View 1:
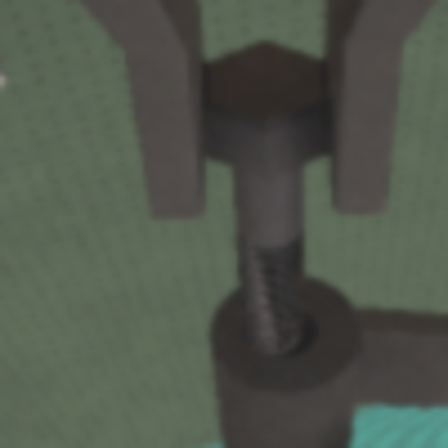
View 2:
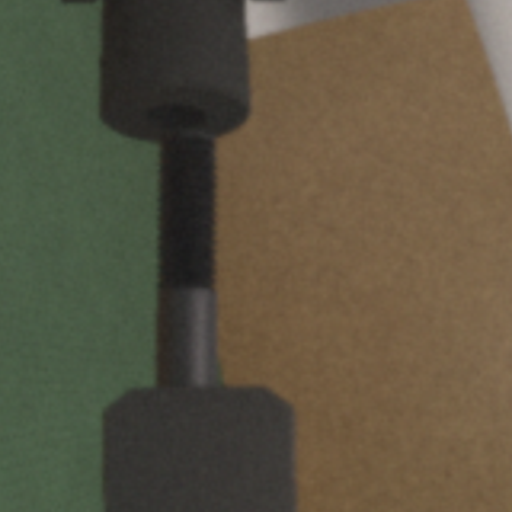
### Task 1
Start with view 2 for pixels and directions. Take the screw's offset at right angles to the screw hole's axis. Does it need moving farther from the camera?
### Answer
No.
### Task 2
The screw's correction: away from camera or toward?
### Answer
Toward the camera.
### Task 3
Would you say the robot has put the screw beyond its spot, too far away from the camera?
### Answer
Yes
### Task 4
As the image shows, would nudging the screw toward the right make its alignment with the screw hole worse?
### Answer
Yes
